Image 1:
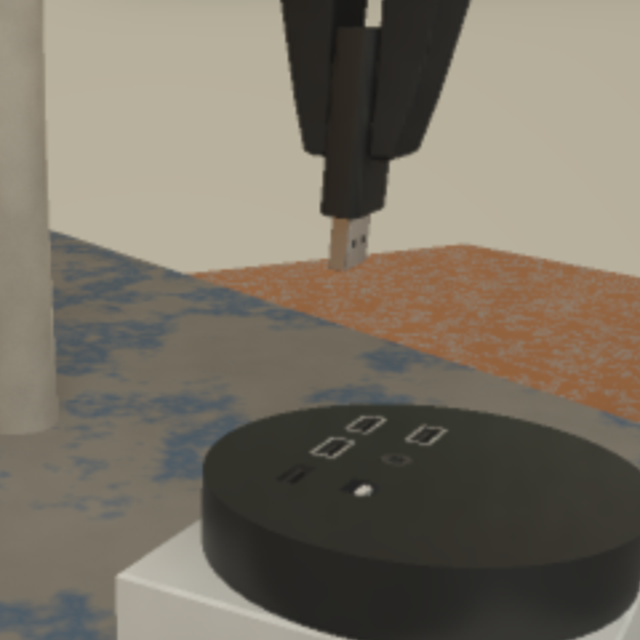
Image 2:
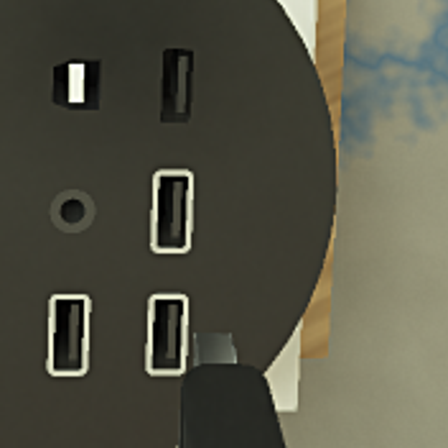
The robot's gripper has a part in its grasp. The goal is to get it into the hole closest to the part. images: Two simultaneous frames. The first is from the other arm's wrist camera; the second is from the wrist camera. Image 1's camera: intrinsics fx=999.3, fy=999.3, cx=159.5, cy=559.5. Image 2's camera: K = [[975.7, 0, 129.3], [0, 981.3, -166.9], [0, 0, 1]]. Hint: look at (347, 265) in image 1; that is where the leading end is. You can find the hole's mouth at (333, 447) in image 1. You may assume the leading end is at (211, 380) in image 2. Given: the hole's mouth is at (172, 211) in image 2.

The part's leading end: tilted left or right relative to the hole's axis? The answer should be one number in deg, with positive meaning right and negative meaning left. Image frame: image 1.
-1

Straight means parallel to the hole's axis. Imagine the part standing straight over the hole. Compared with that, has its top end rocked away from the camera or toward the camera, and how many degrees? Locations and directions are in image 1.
Toward the camera, 4 degrees.
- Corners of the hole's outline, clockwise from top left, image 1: (313, 452), (334, 438), (352, 442), (332, 456)
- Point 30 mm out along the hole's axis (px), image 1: (342, 328)
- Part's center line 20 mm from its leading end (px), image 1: (356, 174)
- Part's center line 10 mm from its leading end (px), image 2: (220, 433)
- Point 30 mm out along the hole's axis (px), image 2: (195, 312)
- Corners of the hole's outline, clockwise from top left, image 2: (158, 175), (188, 175), (185, 247), (156, 247)
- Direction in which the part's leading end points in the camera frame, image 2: [-0.02, -0.03, 1.00]
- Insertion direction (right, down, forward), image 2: [-0.06, -0.08, 1.00]
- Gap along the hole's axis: 44.8 mm
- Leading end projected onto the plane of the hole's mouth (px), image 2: (172, 211)
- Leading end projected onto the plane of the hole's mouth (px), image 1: (333, 447)
